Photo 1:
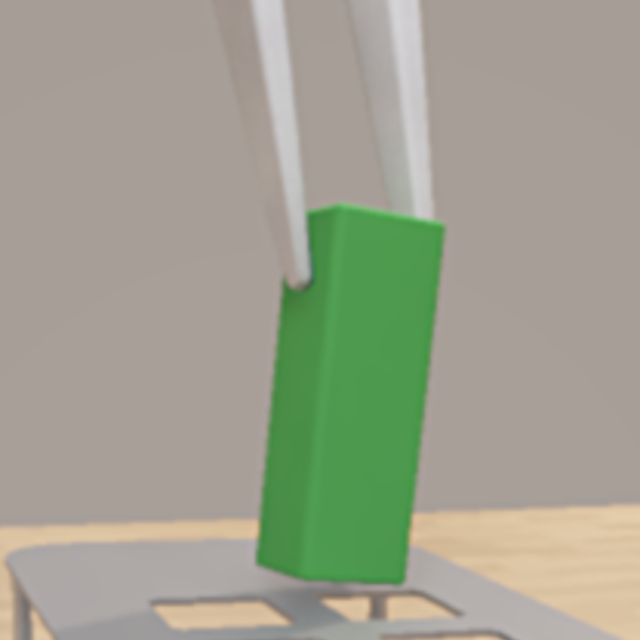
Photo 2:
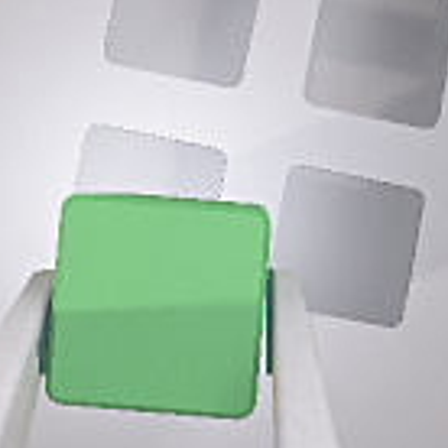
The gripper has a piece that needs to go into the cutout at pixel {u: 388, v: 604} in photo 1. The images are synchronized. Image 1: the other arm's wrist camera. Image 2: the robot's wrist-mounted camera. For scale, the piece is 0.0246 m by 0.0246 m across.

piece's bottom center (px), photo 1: (328, 575)
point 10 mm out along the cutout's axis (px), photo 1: (390, 556)
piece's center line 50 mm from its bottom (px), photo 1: (354, 331)
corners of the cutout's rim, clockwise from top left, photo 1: (310, 593), (419, 589), (469, 615), (353, 621)
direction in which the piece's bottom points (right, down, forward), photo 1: [-0.10, 0.98, 0.15]
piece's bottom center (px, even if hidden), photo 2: (191, 271)
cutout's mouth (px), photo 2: (144, 206)
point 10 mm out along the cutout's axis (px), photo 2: (145, 203)
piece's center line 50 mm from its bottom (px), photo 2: (170, 292)
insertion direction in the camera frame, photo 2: [-0.11, 0.09, 0.99]
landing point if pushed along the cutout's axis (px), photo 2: (189, 271)
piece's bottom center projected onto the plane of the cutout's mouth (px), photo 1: (327, 596)

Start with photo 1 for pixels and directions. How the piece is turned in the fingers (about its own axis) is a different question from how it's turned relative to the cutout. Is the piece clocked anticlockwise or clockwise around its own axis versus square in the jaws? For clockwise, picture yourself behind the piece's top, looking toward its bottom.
clockwise

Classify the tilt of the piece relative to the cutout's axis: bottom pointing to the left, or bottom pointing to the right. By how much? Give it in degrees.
left, 3 deg

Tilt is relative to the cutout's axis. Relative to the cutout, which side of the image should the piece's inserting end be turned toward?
Right

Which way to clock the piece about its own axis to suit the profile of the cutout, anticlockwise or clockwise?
clockwise

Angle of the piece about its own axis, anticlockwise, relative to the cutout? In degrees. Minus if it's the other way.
6

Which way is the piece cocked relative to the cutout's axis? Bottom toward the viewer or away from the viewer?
toward

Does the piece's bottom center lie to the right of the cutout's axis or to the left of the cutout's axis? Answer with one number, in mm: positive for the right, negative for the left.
-12.6

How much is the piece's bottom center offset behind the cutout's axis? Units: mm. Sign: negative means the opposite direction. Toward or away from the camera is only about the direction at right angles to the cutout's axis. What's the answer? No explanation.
5.1

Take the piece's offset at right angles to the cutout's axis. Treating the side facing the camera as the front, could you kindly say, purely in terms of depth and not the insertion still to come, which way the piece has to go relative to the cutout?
Toward the front

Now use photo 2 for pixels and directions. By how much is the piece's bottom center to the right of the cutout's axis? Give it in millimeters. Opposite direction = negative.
7.9

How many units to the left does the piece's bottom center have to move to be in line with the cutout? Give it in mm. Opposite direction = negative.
7.9

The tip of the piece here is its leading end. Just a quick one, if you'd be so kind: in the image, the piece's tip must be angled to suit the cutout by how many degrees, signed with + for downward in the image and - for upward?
+3°

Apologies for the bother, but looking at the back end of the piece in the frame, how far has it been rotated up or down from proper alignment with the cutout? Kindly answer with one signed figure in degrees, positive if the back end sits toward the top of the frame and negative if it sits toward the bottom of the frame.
-3°
